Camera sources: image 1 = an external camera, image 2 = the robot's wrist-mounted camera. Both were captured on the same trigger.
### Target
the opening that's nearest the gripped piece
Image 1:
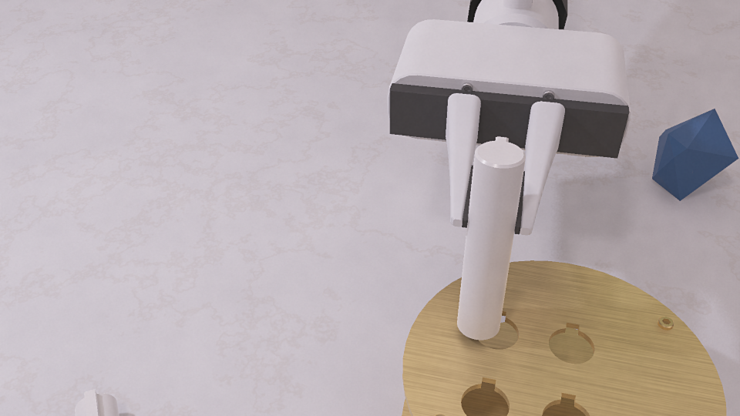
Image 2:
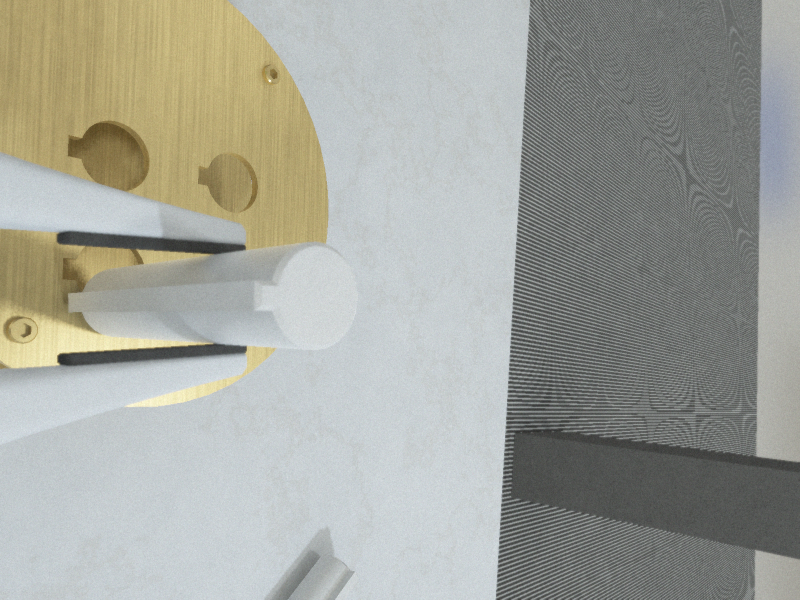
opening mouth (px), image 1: (496, 331)
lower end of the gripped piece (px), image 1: (478, 325)
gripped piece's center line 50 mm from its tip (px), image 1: (490, 228)
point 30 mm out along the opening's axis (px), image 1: (504, 280)
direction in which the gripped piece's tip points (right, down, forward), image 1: [-0.01, 0.81, 0.59]
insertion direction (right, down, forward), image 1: [0.01, 0.76, 0.65]
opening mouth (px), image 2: (111, 272)
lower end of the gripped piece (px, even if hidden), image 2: (116, 302)
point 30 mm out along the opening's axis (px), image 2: (174, 266)
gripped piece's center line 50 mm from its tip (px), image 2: (215, 299)
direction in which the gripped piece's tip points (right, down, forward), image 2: [-0.71, 0.02, 0.71]
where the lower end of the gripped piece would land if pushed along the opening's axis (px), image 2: (112, 302)
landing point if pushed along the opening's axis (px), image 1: (477, 329)
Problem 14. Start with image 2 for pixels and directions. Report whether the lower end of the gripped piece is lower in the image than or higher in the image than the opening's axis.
lower
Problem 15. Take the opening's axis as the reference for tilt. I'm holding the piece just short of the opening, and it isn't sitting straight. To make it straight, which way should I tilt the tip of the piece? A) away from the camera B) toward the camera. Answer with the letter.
B
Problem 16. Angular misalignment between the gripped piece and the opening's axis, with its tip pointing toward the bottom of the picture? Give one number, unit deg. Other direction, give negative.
0
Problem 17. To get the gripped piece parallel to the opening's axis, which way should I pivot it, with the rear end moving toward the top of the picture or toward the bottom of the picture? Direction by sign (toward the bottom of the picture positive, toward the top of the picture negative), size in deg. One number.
0
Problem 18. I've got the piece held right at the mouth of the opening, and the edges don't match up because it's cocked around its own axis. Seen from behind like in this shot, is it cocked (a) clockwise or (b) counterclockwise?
b
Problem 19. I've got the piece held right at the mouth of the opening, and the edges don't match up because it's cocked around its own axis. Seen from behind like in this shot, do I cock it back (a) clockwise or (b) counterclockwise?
a
